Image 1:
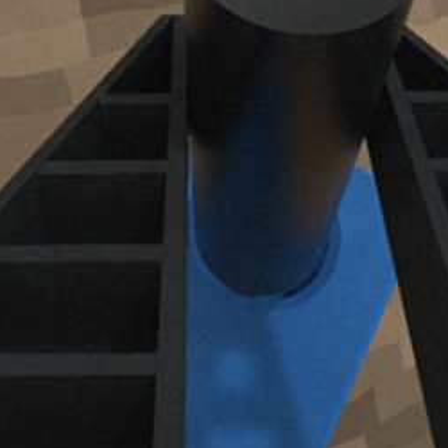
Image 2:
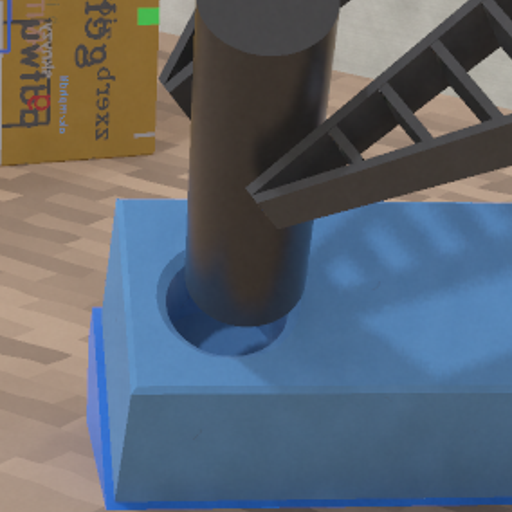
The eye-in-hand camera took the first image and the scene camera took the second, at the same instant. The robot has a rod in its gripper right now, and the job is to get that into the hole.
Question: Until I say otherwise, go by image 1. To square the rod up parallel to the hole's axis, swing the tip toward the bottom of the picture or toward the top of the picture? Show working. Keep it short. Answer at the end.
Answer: Tip at (259, 227)
50 mm back along its center line: (282, 75)
If it were straight, that would be at (290, 119)
The difference has a component of 45.2 px toward the top of the picture
At about 8.76 px/mm, that's 45.2 / 8.76 = 5.2 mm
Its rear end leans asin(5.2 / 50) = 6° that way, so its tip points toward the bottom of the picture
Final answer: Up

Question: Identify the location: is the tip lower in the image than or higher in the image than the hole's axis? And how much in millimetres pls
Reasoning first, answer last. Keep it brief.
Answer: Tip at (259, 227), hole at (265, 230)
Gap along the axis ≈ 8.4 mm
Pushed straight in, it lands at (256, 238)
Its miss has a component of 8.0 px toward the bottom of the picture
Scale that way ≈ 6.14 px/mm
Offset = 8.0 / 6.14 = 1.3 mm
Final answer: 1.3 mm lower
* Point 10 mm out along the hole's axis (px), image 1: (270, 216)
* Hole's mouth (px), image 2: (228, 299)
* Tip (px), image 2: (245, 274)
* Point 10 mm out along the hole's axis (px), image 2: (235, 265)
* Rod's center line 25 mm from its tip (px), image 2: (252, 193)
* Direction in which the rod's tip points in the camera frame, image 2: [-0.08, 0.45, 0.89]
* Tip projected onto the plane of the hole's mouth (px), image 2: (239, 302)
